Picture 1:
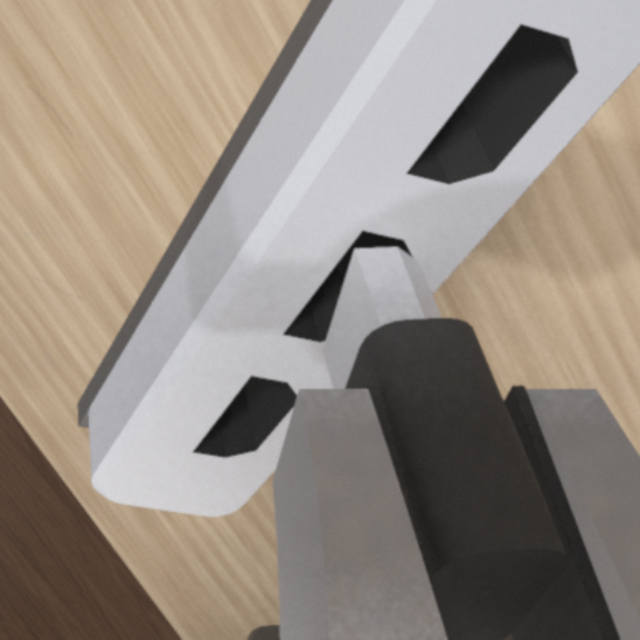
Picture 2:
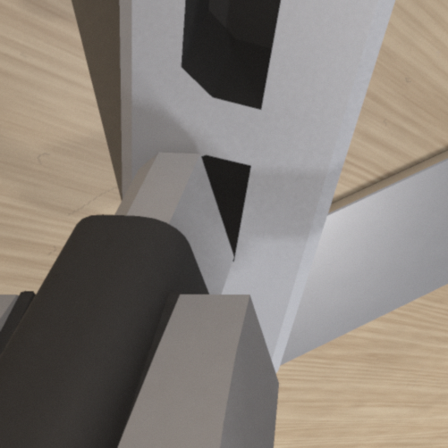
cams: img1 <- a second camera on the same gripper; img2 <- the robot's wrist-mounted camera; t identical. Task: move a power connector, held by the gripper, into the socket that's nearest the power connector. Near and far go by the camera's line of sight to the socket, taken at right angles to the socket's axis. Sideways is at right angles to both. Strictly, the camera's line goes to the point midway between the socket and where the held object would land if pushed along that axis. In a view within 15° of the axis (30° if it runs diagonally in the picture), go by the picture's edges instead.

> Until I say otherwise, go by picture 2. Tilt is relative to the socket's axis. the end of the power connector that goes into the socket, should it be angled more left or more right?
left
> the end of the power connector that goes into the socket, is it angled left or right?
right
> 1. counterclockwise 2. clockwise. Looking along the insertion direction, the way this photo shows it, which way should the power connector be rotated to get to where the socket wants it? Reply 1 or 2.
2
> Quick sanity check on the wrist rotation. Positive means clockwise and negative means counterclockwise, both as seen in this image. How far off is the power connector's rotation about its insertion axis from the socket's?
-18°
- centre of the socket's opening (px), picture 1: x=352, y=292
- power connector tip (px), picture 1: x=370, y=299
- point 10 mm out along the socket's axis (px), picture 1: x=374, y=368
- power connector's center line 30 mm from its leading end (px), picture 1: x=461, y=563
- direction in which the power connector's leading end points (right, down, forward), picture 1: [-0.06, -0.74, 0.67]
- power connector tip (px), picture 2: x=187, y=206
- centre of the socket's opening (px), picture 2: x=207, y=209
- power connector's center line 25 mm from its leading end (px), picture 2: x=98, y=412
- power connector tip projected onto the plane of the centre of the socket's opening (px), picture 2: x=188, y=204
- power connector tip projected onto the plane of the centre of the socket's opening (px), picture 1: x=370, y=297
